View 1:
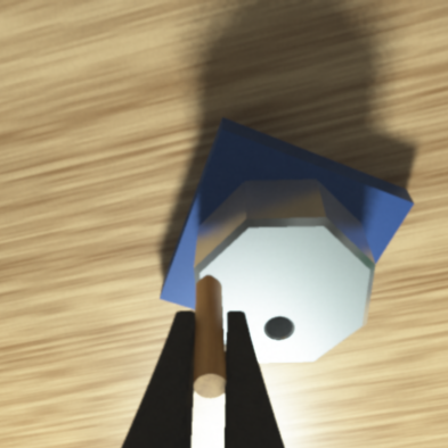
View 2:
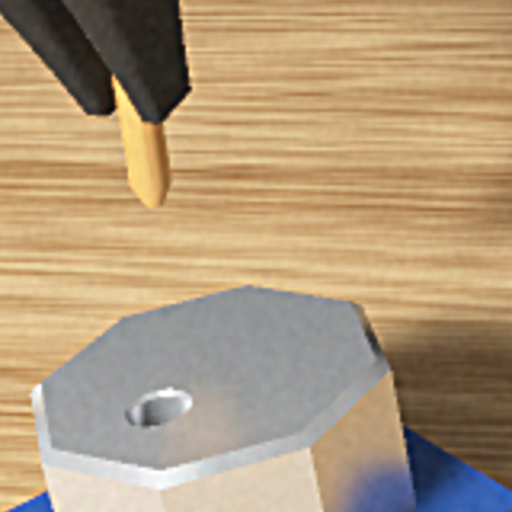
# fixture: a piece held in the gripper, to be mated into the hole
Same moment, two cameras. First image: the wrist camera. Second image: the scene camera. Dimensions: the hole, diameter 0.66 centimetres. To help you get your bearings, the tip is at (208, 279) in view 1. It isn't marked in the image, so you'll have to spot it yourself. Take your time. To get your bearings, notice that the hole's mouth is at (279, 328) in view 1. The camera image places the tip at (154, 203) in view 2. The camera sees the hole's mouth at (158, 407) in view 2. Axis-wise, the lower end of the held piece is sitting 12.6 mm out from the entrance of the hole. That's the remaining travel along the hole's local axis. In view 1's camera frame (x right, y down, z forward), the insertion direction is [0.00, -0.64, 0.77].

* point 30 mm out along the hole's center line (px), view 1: (287, 423)
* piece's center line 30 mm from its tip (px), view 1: (210, 382)
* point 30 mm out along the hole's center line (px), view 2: (103, 174)
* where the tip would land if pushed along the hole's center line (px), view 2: (175, 293)
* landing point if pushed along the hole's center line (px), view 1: (211, 246)

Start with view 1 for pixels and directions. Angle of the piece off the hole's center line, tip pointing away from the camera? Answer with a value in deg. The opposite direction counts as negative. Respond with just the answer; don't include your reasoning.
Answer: 2

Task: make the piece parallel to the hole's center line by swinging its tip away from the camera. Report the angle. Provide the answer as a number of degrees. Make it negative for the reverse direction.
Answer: -2

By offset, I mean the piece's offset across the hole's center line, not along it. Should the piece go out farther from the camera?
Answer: Yes

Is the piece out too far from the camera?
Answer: No

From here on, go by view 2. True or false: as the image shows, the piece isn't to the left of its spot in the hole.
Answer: True

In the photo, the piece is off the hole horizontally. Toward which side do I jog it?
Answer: The left side

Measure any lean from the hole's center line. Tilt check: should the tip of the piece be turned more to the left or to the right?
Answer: right
